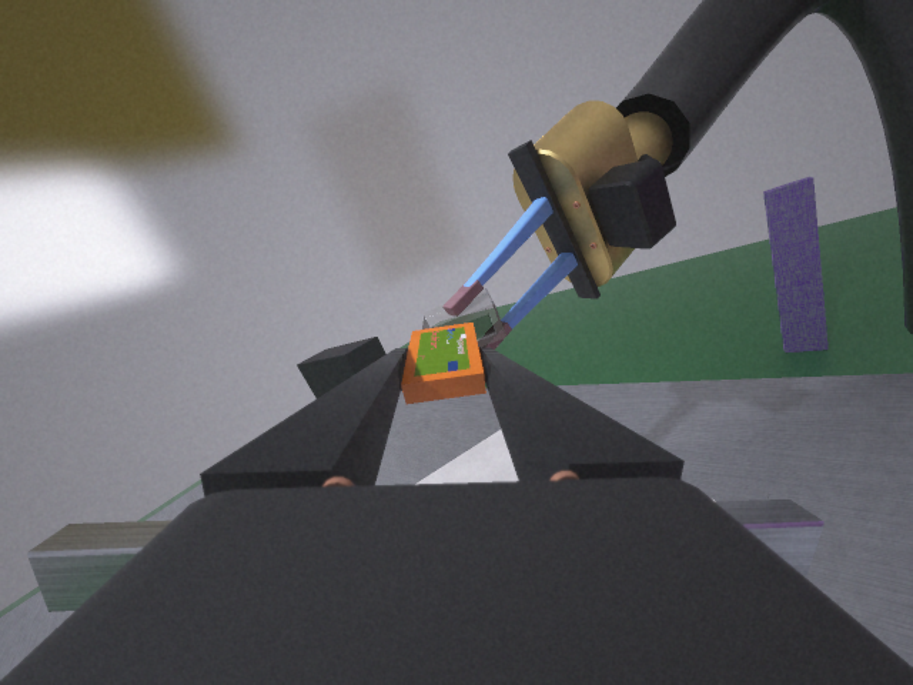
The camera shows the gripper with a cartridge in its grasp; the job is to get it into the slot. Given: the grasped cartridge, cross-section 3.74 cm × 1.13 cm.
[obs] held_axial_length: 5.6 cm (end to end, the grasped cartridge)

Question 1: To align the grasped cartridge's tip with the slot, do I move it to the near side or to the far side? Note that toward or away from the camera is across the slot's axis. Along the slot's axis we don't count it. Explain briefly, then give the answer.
Leading end at (443, 334), slot at (463, 335)
Gap along the axis ≈ 11.1 mm
Pushed straight in, it lands at (443, 328)
Its miss has a component of 9.2 px to the near side
Scale that way ≈ 1.41 px/mm
Offset = 9.2 / 1.41 = 6.5 mm
Answer: Far side
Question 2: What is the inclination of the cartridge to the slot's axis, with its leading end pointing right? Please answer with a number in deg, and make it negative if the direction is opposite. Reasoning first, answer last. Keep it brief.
Leading end at (443, 334)
50 mm back along its center line: (444, 380)
If it were straight, that would be at (445, 377)
The difference has a component of 1.4 px left
At about 2.13 px/mm, that's 1.4 / 2.13 = 0.7 mm
Its tail end leans asin(0.7 / 50) = 1° that way, so its leading end points right
Answer: +1
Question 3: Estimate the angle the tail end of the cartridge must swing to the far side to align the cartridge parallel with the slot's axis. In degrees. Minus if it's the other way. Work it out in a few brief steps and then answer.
If it were straight, the cartridge would be seen about 24° from end-on
It's seen about 26° from end-on
Its tail end leans 26 - 24 = 2° to the far side, so its leading end points to the near side
Answer: -2
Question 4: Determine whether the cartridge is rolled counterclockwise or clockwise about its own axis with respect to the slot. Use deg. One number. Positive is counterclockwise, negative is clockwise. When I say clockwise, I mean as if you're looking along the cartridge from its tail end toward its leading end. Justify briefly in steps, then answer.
Across its leading end, its midline runs from (414, 339) to (474, 330)
Matched to the slot, that would run from (416, 345) to (472, 323)
So it's rolled about 14° clockwise
Answer: -14
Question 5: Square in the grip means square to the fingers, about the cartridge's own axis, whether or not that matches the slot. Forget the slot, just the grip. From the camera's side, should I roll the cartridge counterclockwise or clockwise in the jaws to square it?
clockwise
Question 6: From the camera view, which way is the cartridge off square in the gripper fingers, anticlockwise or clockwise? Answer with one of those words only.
anticlockwise
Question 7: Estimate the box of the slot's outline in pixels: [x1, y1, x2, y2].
[431, 314, 495, 354]
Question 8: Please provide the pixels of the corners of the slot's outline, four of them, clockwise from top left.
(431, 337), (488, 314), (495, 333), (440, 354)
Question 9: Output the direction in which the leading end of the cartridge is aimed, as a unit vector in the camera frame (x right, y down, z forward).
[-0.04, -0.46, 0.89]
